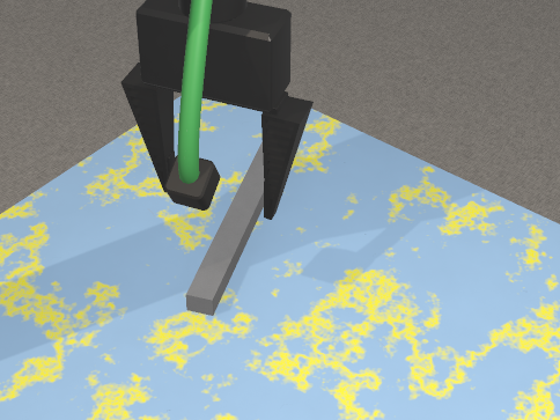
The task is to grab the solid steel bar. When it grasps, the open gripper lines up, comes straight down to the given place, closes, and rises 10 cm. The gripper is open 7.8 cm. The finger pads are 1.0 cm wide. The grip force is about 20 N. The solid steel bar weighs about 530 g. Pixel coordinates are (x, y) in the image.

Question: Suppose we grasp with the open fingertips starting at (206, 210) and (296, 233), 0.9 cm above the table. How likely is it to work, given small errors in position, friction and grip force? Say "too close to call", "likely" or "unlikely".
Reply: likely
